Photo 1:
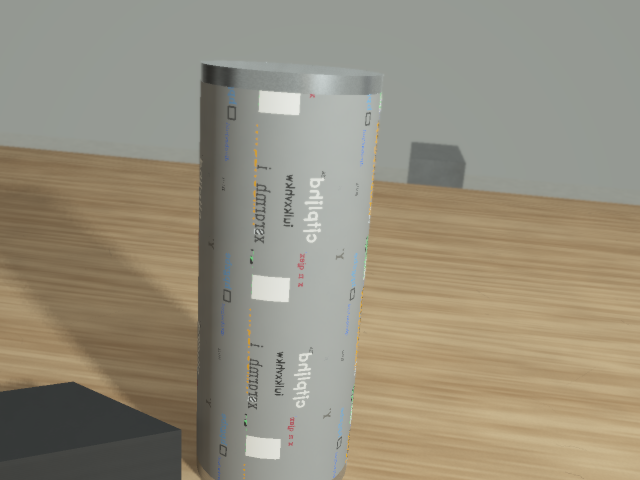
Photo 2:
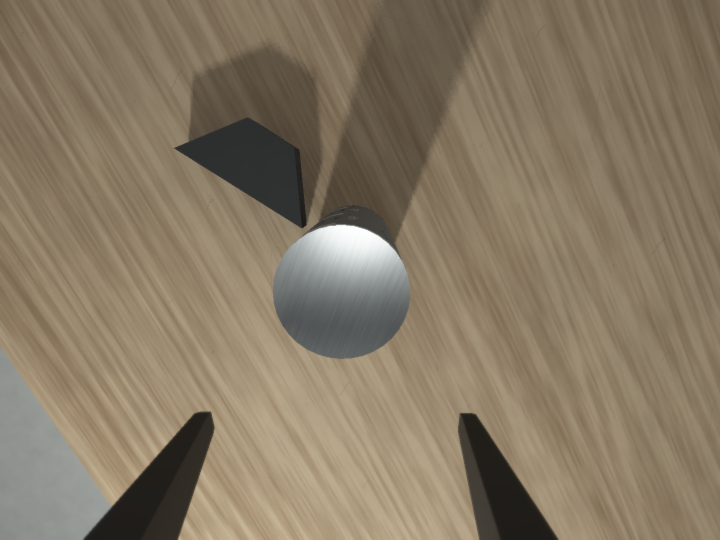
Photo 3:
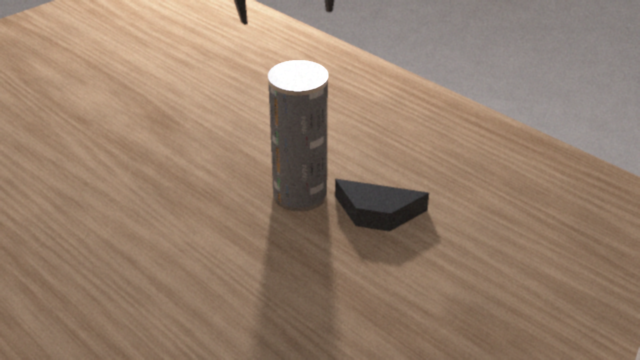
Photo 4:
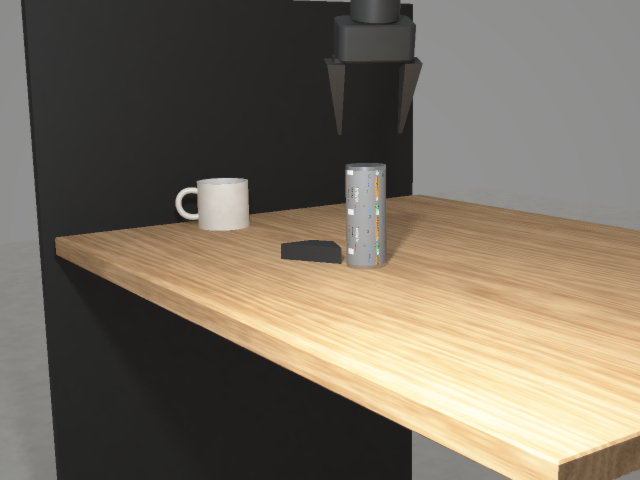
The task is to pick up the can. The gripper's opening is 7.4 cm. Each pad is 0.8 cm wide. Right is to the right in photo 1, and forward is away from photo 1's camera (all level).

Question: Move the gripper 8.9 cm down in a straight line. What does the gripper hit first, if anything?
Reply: Nothing
